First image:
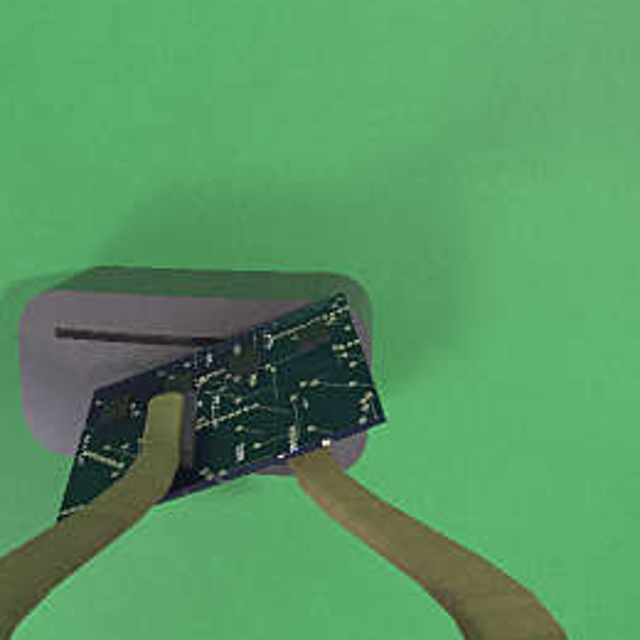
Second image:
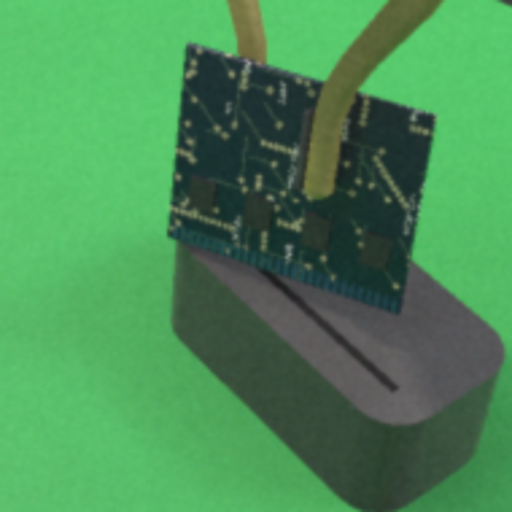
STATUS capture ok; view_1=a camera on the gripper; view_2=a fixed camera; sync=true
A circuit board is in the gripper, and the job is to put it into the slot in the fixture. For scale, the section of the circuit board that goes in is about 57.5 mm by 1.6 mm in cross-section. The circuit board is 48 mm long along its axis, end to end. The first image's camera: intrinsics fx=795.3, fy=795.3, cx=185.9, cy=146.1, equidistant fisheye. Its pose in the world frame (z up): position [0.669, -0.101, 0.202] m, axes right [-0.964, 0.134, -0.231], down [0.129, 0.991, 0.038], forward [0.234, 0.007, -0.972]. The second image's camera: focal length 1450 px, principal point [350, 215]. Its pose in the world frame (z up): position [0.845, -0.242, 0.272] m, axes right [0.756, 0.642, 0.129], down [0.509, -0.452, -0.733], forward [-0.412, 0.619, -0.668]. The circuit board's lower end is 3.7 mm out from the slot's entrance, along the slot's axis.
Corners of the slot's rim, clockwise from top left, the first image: [55, 327], [313, 341], [312, 352], [56, 337]
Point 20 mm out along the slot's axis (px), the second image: [317, 244]
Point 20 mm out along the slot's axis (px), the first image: [154, 368]
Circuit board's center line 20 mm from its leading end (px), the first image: [215, 395]
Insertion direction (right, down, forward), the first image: [0.23, -0.04, 0.97]
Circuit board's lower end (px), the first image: [216, 346]
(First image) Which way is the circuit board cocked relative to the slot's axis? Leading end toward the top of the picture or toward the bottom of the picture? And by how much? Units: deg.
10.8 degrees up
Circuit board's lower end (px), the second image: [281, 274]
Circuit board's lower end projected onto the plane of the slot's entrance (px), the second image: [279, 285]
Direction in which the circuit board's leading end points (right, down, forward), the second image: [-0.14, 0.88, 0.45]
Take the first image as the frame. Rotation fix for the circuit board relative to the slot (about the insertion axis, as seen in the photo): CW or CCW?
CW
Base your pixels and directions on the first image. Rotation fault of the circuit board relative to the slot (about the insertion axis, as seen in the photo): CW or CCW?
CCW
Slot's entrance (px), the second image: [306, 309]
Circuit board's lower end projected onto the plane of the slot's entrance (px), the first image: [220, 342]
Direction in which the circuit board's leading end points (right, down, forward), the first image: [0.04, -0.23, 0.97]
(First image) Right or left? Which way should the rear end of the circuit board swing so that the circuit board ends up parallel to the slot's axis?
Left
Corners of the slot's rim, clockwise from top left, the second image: [221, 237], [229, 233], [399, 387], [391, 392]
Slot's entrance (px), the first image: [179, 341]
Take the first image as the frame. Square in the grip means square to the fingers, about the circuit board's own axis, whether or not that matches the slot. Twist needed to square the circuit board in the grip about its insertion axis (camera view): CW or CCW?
CW
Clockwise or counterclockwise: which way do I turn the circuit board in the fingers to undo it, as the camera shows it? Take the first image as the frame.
clockwise
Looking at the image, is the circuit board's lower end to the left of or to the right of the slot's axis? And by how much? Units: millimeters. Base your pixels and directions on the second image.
6.8 mm left
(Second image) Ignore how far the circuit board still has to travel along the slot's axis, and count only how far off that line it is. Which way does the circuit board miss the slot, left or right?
left
